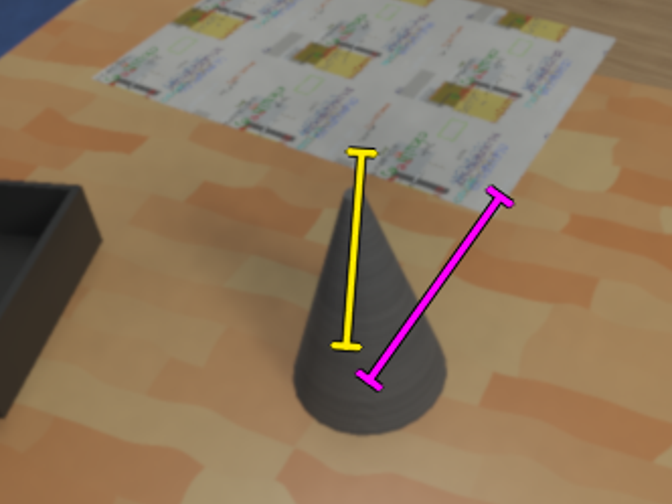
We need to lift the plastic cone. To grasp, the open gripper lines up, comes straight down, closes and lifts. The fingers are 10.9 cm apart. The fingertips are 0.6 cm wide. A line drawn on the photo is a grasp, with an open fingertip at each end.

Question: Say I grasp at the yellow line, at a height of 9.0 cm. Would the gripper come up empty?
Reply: No
